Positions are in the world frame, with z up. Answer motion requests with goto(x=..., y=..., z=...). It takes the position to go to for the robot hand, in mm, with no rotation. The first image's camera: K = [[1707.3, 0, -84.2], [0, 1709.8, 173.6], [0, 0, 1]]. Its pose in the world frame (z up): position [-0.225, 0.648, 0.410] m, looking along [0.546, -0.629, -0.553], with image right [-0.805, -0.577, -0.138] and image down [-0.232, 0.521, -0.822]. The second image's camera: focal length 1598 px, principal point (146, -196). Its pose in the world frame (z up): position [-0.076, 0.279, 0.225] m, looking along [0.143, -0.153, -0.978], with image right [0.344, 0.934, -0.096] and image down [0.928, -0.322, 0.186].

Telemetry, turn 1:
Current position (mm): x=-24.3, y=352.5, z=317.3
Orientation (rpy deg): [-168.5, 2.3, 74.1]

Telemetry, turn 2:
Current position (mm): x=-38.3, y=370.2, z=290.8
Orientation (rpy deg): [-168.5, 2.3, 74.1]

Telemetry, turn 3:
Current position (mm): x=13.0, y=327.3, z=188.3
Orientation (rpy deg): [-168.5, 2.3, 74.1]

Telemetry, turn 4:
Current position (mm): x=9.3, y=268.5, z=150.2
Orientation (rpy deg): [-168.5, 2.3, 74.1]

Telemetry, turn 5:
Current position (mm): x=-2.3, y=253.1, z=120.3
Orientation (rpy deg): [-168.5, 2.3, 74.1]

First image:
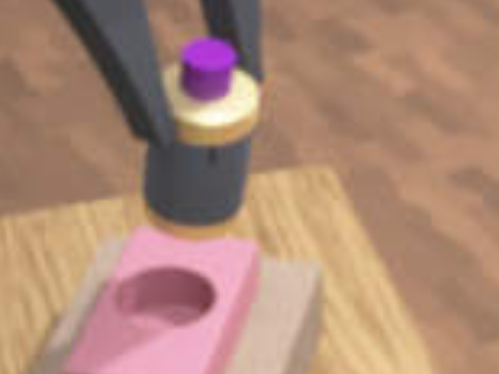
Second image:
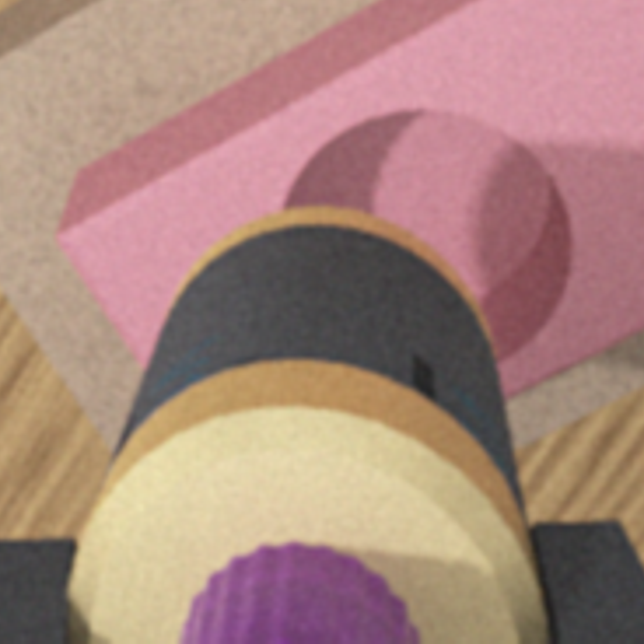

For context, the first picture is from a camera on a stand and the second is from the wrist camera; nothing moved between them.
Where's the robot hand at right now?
x=-2.3, y=253.1, z=120.3
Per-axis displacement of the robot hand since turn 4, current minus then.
x=-11.6, y=-15.4, z=-29.9
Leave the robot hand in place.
goto(x=-2.3, y=253.1, z=120.3)
